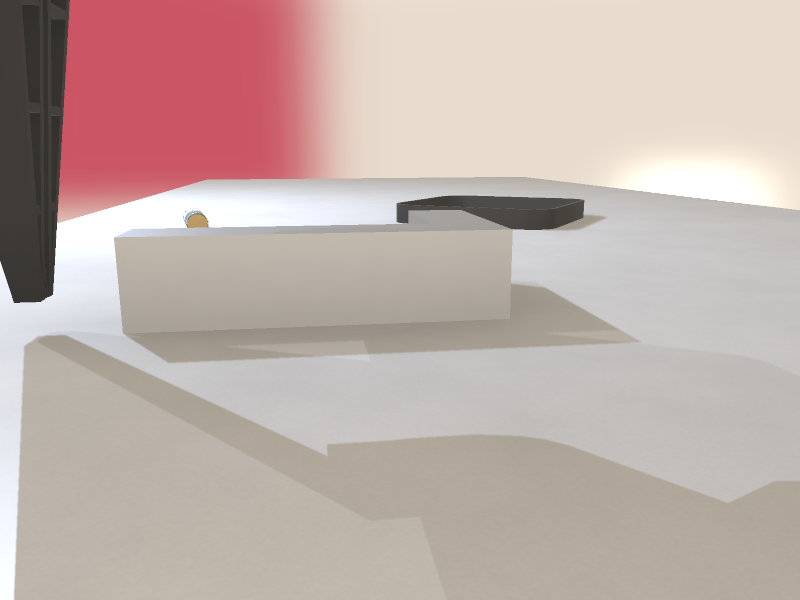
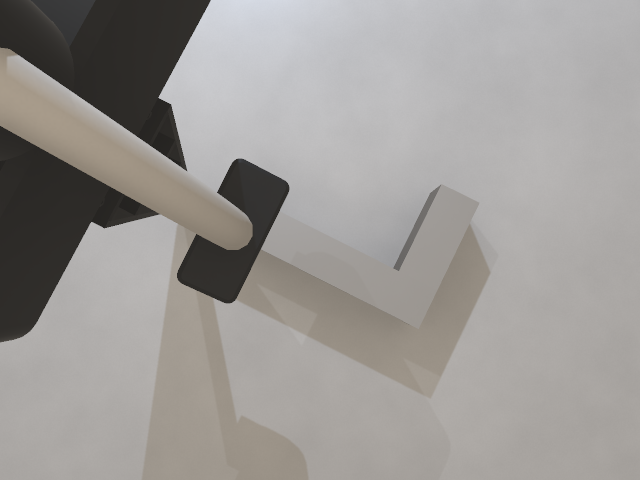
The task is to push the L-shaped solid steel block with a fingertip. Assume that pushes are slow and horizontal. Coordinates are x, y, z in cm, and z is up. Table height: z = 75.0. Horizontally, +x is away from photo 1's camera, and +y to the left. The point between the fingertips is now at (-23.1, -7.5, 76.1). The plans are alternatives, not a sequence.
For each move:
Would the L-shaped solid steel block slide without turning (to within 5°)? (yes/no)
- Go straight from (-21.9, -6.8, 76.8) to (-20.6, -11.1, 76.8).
yes
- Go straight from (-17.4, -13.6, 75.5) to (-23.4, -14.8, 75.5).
no
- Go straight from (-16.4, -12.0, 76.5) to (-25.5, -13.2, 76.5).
no
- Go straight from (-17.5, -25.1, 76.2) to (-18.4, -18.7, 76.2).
no
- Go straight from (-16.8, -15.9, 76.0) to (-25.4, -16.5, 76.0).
no
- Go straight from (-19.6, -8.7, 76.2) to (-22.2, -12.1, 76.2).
no
